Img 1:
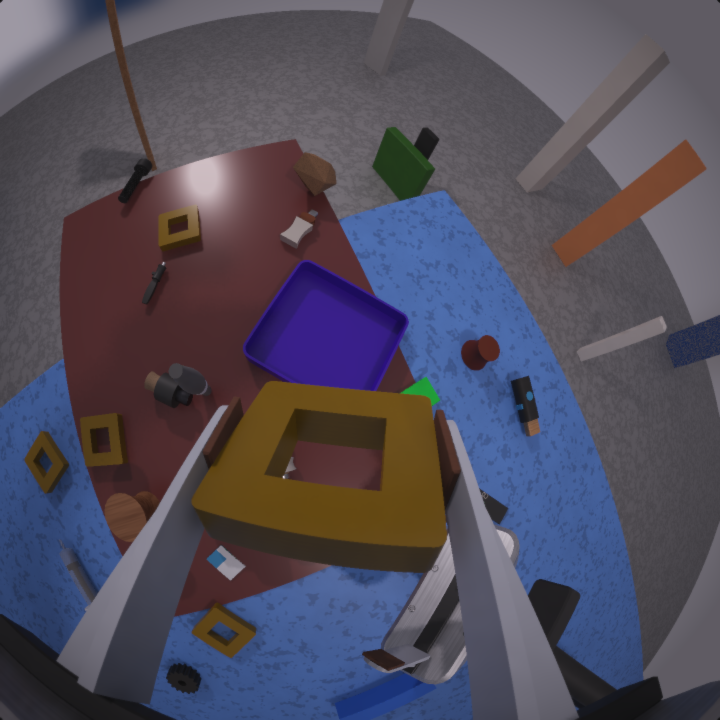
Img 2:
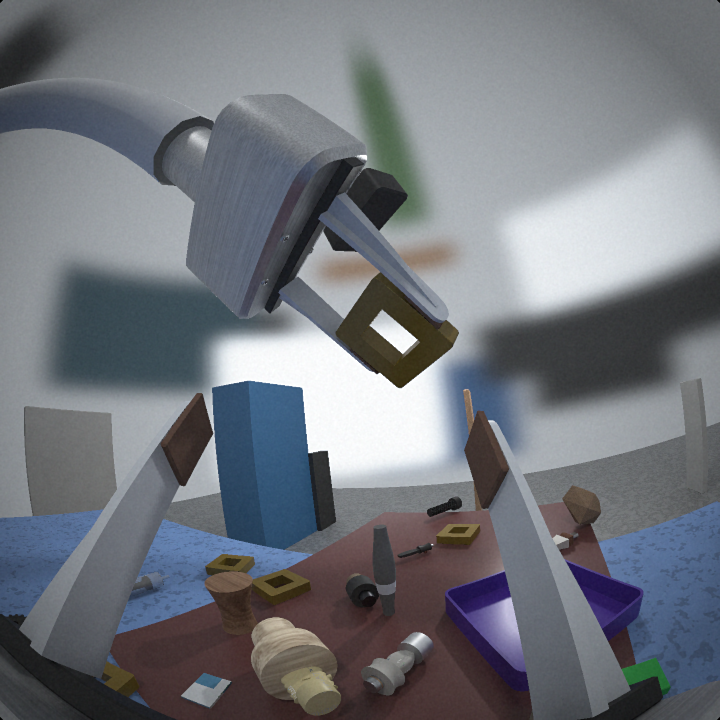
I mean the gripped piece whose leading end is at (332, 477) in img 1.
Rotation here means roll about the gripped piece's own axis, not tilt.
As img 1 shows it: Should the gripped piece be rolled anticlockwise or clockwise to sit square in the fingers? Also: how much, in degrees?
Anticlockwise, 5 deg
